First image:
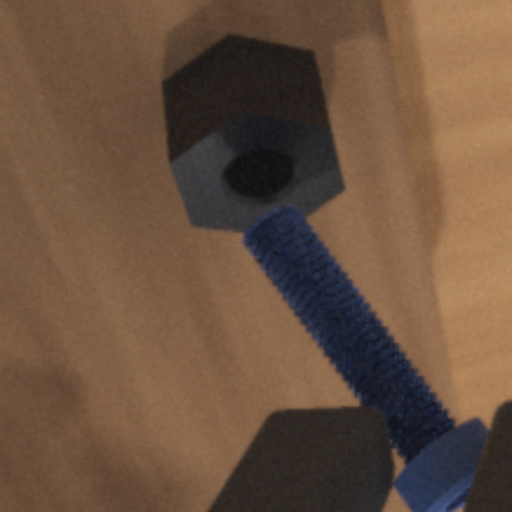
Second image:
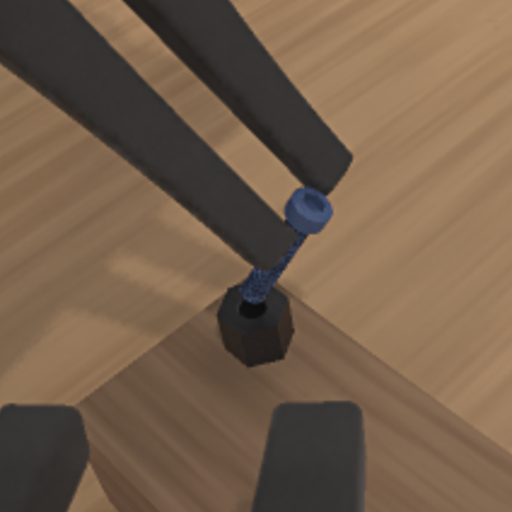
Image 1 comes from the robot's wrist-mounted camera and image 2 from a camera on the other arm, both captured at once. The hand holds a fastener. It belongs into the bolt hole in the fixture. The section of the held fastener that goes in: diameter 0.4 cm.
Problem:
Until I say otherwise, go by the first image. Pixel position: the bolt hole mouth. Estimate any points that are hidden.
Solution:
(260, 177)
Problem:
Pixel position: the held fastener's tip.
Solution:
(269, 224)
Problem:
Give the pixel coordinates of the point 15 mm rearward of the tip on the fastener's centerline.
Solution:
(407, 411)
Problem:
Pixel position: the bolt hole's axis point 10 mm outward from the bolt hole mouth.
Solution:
(279, 290)
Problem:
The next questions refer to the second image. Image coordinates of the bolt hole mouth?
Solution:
(252, 306)
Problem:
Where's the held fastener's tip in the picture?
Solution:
(252, 293)
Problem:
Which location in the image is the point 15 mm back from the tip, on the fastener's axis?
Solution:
(294, 230)
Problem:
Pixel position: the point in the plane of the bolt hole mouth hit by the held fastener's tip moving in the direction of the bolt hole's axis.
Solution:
(255, 309)
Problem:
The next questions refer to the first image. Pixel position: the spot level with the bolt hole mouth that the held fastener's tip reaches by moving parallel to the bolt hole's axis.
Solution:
(263, 185)
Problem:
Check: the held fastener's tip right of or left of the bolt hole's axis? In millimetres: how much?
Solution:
0.0 mm
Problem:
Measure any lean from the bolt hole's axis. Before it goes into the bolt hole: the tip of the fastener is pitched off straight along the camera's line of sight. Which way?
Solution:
Toward the lens
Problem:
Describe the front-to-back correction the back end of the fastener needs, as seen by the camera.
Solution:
Leaning toward the camera
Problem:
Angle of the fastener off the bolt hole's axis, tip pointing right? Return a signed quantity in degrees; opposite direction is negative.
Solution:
-23.4
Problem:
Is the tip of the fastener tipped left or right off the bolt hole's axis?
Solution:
left
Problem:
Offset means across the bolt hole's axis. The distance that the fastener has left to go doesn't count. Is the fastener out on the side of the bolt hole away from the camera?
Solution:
Yes
